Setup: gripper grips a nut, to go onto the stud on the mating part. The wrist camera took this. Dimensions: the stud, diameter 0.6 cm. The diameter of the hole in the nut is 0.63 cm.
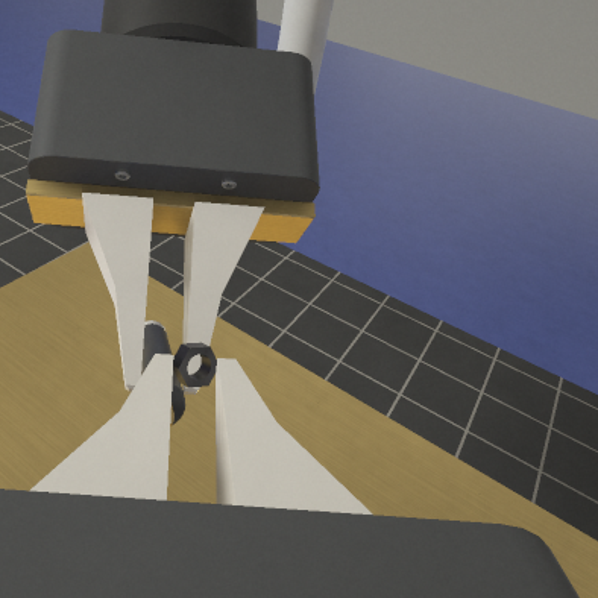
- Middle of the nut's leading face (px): (190,362)
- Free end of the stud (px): (164,417)
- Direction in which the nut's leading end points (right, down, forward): [-0.42, -0.06, 0.91]
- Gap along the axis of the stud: 16.7 mm
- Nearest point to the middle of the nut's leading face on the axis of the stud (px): (167,440)
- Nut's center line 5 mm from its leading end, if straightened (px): (192,367)
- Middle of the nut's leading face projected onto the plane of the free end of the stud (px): (184,347)
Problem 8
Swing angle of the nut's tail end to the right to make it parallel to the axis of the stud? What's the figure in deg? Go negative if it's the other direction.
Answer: -20
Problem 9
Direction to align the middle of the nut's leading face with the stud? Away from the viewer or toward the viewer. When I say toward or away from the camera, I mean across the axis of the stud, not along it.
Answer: Away
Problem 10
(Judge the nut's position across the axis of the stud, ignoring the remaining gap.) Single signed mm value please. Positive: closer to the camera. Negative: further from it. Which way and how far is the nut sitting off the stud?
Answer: 17.6
